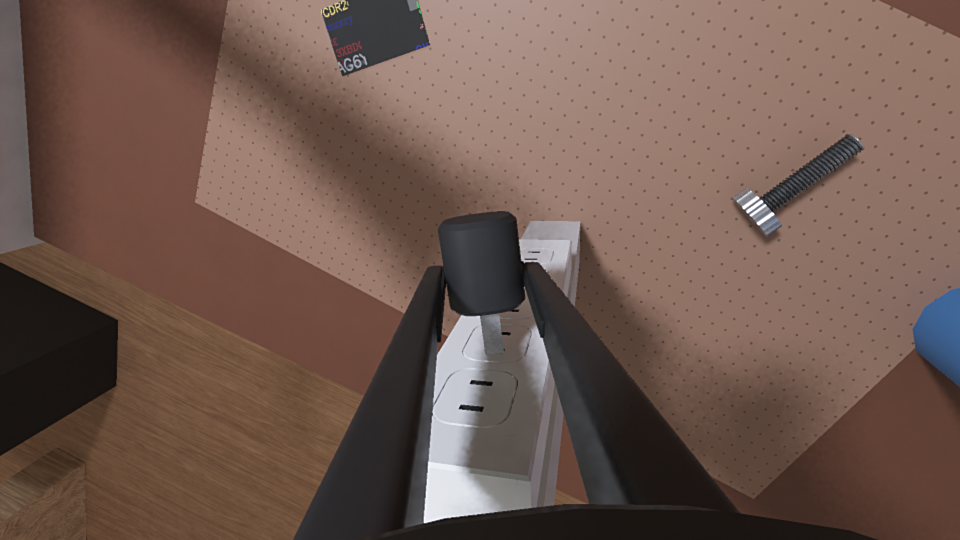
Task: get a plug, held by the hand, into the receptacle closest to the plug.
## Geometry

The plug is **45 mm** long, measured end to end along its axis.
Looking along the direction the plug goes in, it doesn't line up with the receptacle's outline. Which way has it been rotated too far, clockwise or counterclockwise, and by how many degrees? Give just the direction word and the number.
counterclockwise 15.4
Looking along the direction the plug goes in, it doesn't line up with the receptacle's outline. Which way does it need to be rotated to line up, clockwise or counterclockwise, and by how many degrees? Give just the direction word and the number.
clockwise 15.4
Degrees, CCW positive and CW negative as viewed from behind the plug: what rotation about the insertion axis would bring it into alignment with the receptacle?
-15.4°
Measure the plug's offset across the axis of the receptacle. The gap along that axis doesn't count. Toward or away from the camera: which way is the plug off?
Toward the camera
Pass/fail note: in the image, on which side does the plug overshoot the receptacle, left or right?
Left
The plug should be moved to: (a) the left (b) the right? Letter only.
b
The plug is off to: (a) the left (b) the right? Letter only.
a
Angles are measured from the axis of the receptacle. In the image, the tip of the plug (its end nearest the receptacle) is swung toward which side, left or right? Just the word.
right
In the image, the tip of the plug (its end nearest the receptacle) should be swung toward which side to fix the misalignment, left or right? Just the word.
left
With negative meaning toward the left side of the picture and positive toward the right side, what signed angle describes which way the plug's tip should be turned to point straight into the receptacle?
-4.7°
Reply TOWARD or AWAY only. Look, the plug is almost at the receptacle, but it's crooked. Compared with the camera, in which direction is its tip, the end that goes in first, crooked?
TOWARD
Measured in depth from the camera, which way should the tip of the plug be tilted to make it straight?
Away from the camera
